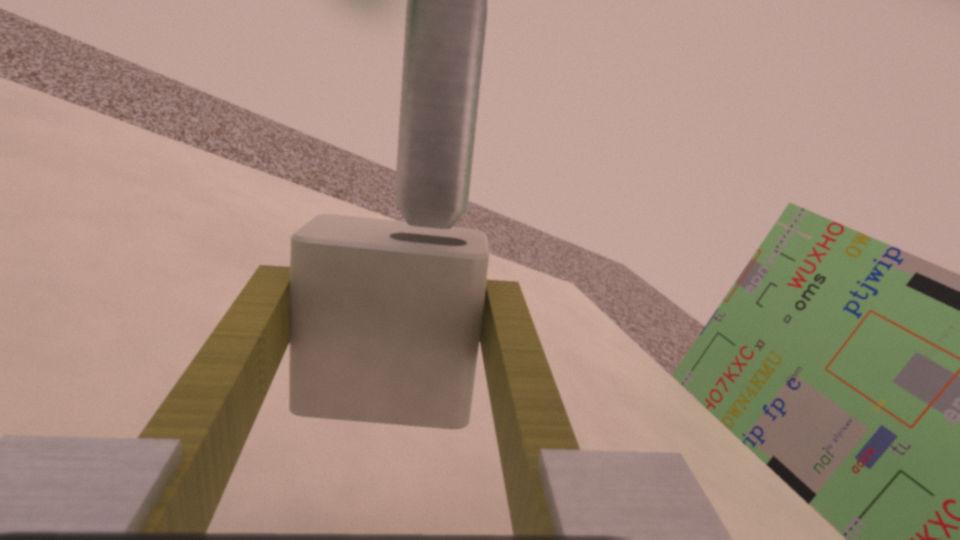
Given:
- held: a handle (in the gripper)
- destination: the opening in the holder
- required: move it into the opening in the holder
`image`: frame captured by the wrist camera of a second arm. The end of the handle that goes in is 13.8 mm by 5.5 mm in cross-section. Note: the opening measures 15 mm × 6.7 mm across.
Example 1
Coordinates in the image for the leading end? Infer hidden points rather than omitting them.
(429, 225)

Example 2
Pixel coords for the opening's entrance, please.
(428, 239)

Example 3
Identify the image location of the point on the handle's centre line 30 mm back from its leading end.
(443, 58)

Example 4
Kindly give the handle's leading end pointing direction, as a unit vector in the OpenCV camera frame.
[-0.11, 0.95, 0.29]

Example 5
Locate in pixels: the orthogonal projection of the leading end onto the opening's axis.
(429, 225)

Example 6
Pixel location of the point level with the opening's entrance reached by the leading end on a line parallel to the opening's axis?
(428, 239)

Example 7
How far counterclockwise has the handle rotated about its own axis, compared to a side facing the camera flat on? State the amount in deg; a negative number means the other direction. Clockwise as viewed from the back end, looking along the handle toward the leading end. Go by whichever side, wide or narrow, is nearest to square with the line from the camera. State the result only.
-3
